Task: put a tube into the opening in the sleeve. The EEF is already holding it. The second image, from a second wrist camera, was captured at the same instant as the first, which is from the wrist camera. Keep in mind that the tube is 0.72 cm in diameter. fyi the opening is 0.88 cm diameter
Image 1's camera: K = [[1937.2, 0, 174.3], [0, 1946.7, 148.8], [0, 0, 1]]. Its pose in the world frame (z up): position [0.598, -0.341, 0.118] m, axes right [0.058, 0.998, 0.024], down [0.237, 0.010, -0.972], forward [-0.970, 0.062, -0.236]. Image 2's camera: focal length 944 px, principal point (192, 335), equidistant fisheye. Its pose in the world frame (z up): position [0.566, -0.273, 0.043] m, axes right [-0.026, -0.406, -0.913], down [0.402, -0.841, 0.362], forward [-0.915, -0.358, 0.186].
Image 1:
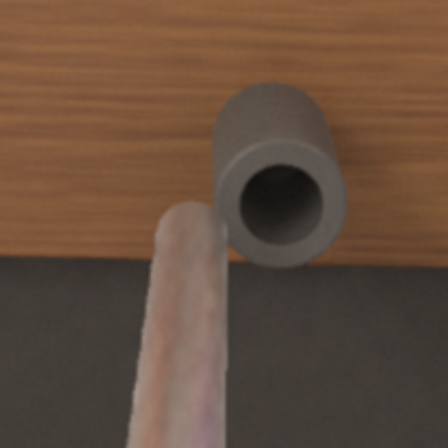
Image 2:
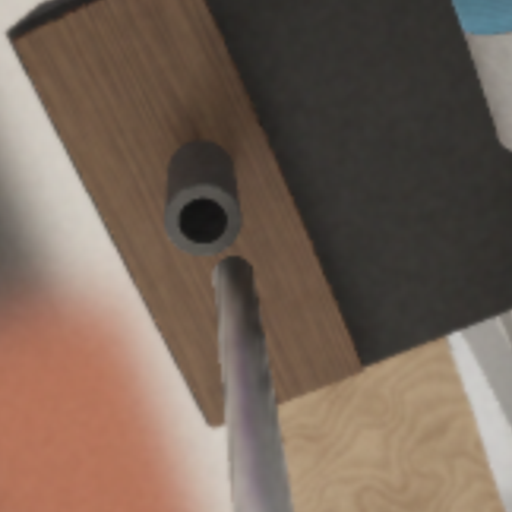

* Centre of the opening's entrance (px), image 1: (281, 204)
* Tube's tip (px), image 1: (192, 235)
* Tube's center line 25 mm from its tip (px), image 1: (186, 315)
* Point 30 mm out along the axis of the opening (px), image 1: (295, 293)
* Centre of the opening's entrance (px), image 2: (202, 221)
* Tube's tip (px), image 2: (233, 274)
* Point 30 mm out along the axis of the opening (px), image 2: (205, 291)
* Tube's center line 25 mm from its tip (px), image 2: (242, 342)
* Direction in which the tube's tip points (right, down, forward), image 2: [-0.01, -0.47, 0.88]
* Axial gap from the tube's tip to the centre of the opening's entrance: 6.2 mm
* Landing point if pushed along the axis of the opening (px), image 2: (232, 261)
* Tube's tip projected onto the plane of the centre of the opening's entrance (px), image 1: (192, 219)
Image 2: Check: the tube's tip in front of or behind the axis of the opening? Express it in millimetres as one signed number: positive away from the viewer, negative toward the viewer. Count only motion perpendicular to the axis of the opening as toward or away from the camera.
+8.1
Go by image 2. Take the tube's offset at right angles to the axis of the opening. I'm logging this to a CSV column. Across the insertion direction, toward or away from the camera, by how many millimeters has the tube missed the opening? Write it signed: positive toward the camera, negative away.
-8.1
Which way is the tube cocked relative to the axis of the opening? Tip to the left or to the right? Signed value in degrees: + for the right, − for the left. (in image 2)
-1
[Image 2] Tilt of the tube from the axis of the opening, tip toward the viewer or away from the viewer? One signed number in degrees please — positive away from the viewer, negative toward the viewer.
-1
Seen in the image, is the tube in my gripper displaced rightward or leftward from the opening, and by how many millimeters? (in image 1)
Leftward, 9.4 mm
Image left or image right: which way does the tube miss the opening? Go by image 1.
Image left
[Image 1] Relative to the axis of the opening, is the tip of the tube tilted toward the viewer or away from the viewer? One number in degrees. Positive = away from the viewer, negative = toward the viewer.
0
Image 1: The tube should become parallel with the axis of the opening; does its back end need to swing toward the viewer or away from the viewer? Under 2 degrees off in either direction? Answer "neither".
neither
